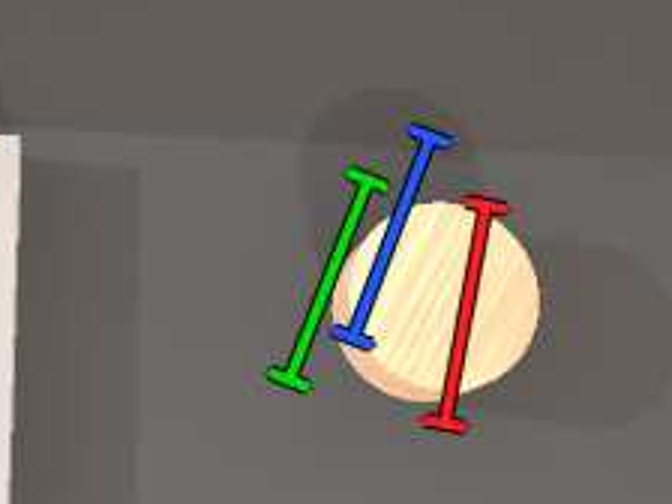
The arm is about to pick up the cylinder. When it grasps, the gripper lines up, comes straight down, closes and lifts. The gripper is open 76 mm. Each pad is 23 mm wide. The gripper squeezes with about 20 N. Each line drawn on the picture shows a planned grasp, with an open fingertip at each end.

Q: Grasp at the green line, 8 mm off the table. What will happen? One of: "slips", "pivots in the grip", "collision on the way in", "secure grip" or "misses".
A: slips
